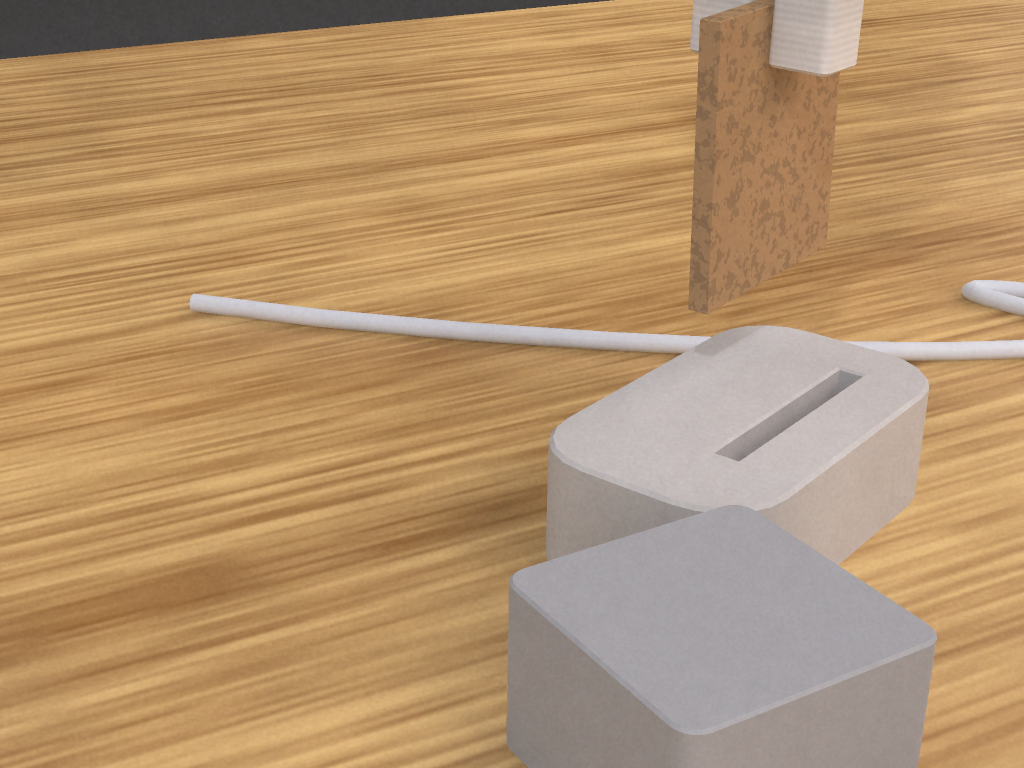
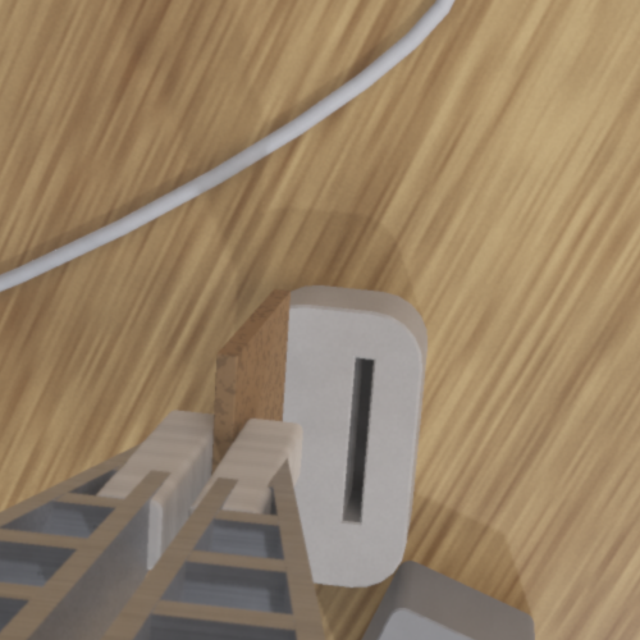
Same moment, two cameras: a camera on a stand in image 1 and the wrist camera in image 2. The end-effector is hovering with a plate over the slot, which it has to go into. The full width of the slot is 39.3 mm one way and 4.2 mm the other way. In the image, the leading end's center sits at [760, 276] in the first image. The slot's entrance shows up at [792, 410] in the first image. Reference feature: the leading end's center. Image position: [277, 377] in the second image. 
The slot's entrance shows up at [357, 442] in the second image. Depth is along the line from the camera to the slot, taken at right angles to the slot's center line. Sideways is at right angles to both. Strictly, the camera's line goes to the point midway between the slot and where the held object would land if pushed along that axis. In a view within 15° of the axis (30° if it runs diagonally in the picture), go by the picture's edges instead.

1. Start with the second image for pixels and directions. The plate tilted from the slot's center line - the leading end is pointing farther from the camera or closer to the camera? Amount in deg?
1 deg closer
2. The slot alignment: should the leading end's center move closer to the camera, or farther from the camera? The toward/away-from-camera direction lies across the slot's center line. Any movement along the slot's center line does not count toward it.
farther
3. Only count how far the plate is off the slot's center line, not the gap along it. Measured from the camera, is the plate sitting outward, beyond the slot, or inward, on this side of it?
Inward
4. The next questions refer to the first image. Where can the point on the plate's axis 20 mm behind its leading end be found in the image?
[767, 159]
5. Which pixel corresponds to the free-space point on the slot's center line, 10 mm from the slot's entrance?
[797, 351]
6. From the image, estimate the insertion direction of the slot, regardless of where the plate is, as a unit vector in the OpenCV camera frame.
[-0.01, 0.91, 0.42]
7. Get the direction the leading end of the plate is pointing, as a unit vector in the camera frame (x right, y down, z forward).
[0.01, 0.91, 0.42]
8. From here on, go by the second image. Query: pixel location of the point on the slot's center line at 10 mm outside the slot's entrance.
[351, 458]
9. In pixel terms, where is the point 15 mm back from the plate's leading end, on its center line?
[261, 401]
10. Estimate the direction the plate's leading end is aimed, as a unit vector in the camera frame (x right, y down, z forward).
[0.08, -0.24, 0.97]
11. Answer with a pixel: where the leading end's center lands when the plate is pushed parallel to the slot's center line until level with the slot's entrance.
[288, 360]
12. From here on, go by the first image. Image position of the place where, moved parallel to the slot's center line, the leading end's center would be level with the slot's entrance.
[754, 348]
